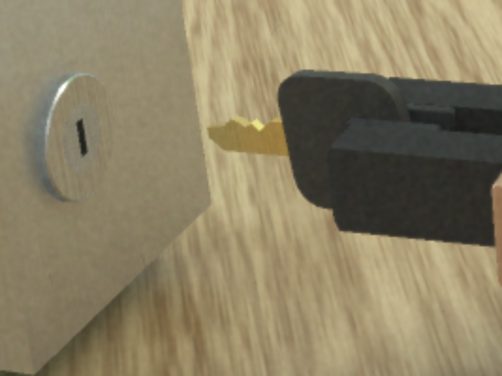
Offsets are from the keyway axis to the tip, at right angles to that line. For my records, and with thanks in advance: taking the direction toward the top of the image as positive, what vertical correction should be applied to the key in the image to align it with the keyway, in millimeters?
-3 mm
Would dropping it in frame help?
Yes
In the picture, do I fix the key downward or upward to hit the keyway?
Fix it downward in the picture.
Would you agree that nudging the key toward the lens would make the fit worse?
No
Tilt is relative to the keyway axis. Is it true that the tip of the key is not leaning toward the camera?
Yes
